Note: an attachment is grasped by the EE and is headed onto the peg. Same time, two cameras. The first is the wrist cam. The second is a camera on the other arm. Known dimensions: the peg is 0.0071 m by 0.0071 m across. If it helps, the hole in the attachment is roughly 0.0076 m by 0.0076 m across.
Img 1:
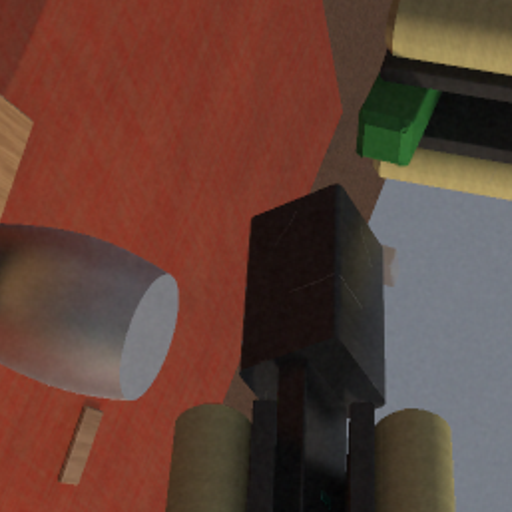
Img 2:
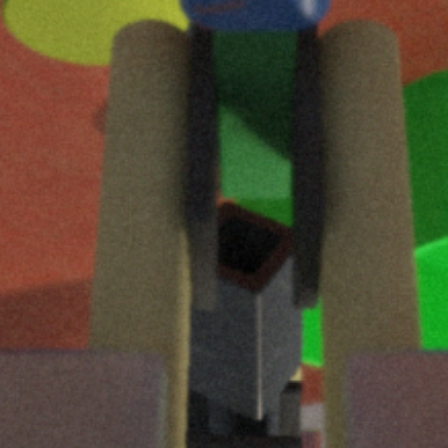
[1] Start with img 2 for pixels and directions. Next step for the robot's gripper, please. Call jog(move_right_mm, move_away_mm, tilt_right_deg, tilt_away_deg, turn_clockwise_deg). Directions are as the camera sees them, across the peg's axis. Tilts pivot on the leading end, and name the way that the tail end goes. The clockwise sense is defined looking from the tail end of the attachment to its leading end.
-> jog(1.6, -1.8, 0, 17, 30)

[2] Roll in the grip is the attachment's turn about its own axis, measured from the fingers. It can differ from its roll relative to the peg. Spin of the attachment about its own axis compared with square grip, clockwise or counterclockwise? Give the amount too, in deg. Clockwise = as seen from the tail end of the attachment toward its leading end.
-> 29 degrees counterclockwise

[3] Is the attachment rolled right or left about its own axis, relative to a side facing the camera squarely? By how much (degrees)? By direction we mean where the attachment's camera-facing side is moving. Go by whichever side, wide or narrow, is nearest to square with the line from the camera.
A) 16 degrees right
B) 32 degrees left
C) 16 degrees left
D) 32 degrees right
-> B
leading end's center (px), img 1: [317, 233]
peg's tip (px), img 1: [381, 143]
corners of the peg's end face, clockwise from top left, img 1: [361, 119], [406, 130], [401, 167], [357, 157]
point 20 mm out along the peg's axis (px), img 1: [332, 245]
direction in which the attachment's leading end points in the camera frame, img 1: [0.03, -0.78, 0.62]
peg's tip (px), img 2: [254, 174]
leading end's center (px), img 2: [240, 244]
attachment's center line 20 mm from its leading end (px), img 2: [242, 352]
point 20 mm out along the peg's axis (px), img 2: [254, 256]
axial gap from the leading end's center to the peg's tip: 20.5 mm
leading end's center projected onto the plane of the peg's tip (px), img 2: [239, 159]
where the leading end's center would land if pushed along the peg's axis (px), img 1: [369, 129]

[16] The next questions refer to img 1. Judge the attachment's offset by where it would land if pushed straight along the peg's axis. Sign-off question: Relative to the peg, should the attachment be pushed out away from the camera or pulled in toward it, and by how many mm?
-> Out away from the camera, 1.1 mm

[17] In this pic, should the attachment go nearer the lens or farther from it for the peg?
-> Farther
